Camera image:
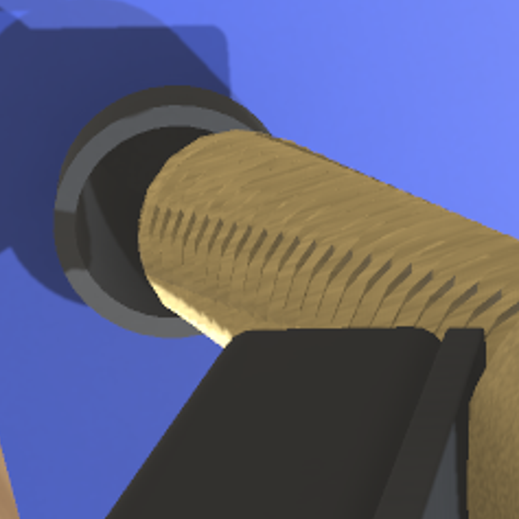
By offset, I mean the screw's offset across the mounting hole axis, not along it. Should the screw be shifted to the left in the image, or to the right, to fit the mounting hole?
It should be shifted to the left.
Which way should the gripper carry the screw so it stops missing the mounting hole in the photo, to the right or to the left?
It should carry it to the left.
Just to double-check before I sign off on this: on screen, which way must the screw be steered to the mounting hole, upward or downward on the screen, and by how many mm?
Downward, 3 mm
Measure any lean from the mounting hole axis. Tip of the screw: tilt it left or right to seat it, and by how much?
Right by 17°
